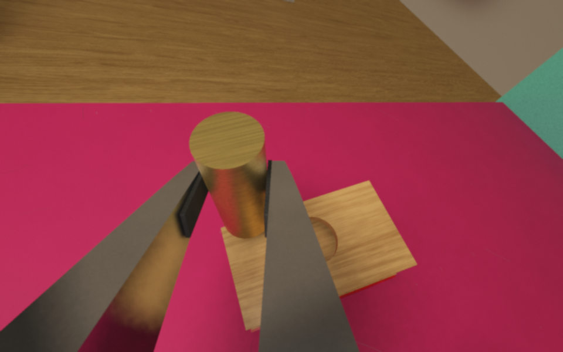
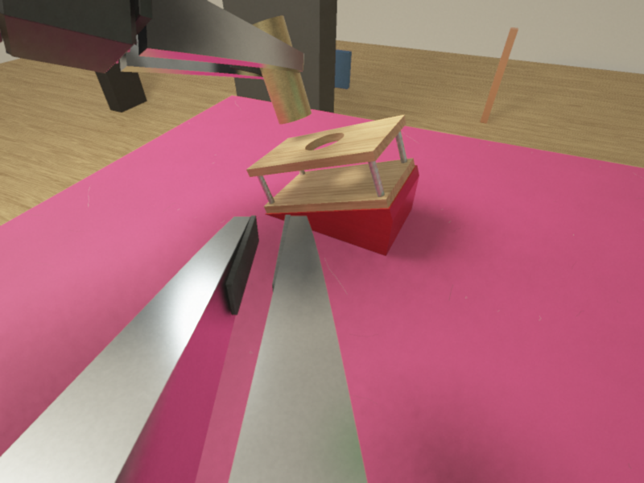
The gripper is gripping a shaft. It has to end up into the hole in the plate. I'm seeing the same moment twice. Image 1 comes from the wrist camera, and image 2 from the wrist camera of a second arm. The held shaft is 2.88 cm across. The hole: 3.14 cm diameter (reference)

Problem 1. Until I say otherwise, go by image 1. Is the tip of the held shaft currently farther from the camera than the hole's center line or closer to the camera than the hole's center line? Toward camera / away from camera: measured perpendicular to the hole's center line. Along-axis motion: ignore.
Farther
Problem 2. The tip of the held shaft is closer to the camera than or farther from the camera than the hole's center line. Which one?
Farther
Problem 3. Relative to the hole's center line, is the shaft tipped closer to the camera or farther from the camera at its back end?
Farther
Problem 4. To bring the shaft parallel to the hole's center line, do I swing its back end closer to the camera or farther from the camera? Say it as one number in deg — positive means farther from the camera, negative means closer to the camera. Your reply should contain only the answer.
-4
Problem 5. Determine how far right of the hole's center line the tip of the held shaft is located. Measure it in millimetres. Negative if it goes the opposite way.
-41.3
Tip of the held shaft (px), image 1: (246, 215)
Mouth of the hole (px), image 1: (313, 240)
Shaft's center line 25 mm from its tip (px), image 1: (241, 195)
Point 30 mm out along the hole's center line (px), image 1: (319, 224)
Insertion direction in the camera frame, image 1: [0.01, 0.48, 0.88]
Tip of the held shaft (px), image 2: (295, 118)
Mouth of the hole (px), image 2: (324, 141)
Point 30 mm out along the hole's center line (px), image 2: (310, 101)
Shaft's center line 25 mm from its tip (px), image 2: (285, 86)
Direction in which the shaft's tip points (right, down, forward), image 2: [0.28, 0.84, 0.46]
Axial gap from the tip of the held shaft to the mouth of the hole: 16.1 mm
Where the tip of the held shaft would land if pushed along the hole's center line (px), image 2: (302, 136)
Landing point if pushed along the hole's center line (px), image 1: (249, 224)
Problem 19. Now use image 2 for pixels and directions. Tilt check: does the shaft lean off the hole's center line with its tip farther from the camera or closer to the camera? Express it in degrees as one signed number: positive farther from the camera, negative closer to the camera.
-2
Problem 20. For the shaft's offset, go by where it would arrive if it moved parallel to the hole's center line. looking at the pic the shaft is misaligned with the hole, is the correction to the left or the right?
to the right
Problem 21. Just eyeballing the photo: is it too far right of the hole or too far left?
It's too far left.
